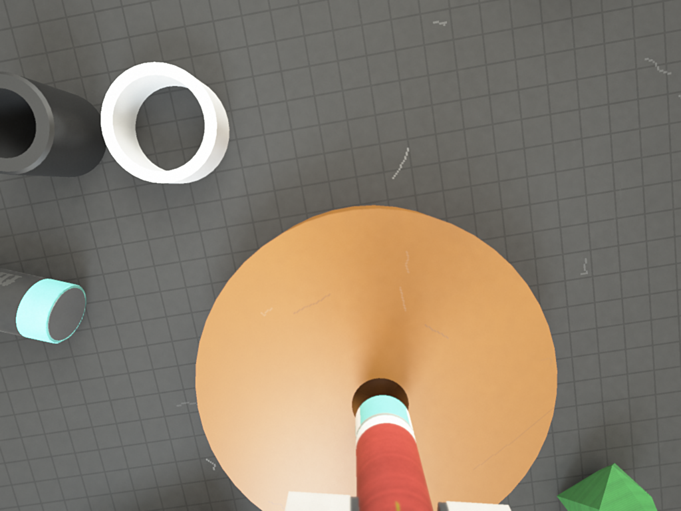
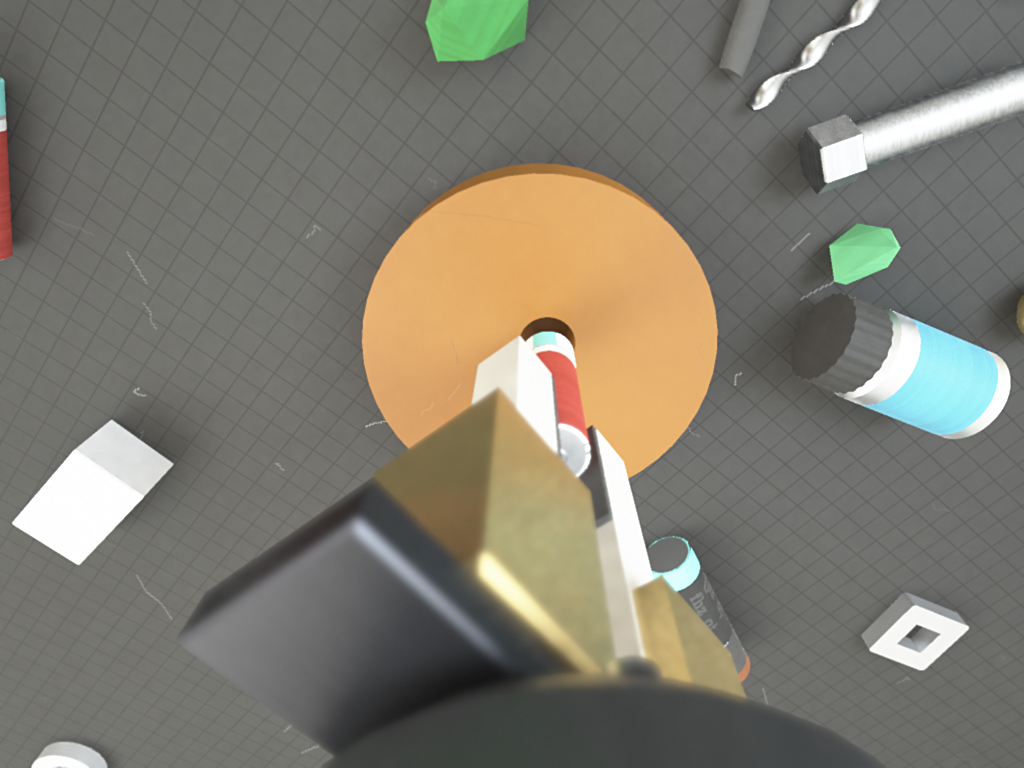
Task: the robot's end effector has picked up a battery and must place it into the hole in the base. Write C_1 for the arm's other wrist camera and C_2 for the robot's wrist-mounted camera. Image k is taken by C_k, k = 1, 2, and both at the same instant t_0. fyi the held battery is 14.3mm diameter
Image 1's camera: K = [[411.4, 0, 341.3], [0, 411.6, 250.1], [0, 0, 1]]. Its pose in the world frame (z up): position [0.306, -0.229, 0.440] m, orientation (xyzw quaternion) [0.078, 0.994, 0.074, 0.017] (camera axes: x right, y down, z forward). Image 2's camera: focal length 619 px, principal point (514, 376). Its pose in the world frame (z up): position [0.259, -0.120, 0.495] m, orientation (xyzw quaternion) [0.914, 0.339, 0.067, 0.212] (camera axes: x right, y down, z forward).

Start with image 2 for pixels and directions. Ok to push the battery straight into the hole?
Yes. It's lined up and straight, so slide it straight in.
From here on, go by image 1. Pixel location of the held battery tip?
(382, 420)
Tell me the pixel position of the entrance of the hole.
(380, 404)
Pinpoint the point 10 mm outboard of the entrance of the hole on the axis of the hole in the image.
(382, 425)
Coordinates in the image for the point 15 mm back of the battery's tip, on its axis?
(387, 456)
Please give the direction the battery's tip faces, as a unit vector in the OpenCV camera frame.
[0.02, -0.15, 0.99]
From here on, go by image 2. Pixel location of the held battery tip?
(547, 355)
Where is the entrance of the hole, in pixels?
(547, 343)
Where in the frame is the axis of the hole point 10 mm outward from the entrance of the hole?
(548, 358)
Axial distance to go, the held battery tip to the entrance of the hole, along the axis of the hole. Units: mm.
8.0 mm
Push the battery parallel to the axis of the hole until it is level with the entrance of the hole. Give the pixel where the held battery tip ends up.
(546, 344)
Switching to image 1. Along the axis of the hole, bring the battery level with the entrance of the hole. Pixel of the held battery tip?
(380, 404)
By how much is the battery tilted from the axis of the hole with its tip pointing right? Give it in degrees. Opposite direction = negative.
0.1
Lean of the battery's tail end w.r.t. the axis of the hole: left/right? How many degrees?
0.1° left
